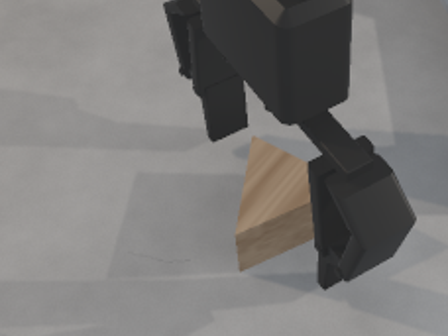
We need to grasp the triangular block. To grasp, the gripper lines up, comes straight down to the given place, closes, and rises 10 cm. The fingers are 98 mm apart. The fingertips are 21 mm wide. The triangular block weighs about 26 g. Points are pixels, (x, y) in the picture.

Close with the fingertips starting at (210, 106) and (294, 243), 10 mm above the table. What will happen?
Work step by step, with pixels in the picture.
Way in: clear.
The fingers overlap it by 20 mm from their tips.
Width at the pads: 48 mm
Once gripped, the pads press on it head-on.
Weight: about 26 g
Center of mass: (280, 203), 7 mm horizontally from the middle of where it's gripped
The pads can hold that.
Answer: It's held firmly, and lifts cleanly.
